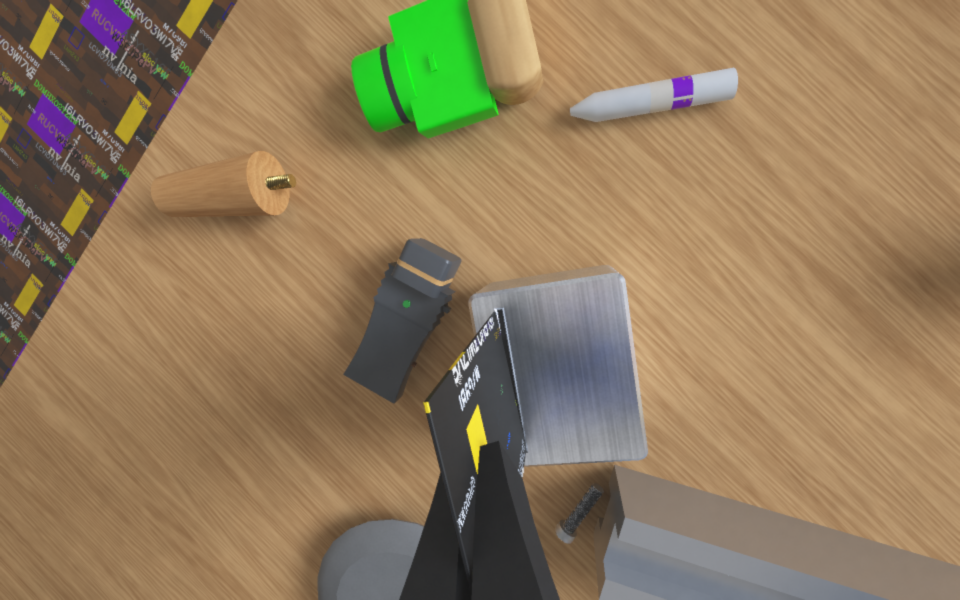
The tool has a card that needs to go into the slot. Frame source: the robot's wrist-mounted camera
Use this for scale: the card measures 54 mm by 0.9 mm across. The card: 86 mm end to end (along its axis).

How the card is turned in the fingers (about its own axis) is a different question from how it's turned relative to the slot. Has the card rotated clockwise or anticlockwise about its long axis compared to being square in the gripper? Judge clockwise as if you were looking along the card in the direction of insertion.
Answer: Clockwise
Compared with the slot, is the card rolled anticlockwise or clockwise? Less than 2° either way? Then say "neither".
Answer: Anticlockwise
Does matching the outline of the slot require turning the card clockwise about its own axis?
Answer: Yes
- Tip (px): (510, 381)
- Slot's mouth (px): (511, 382)
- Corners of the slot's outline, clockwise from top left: (496, 310), (502, 310), (526, 450), (520, 450)
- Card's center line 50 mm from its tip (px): (490, 447)
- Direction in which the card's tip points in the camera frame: [0.17, -0.16, 0.97]
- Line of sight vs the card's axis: 20°
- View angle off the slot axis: 21°
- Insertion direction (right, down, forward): [0.19, -0.16, 0.97]
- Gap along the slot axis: 0.2 mm
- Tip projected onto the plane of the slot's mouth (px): (510, 381)
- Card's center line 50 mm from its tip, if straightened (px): (485, 447)
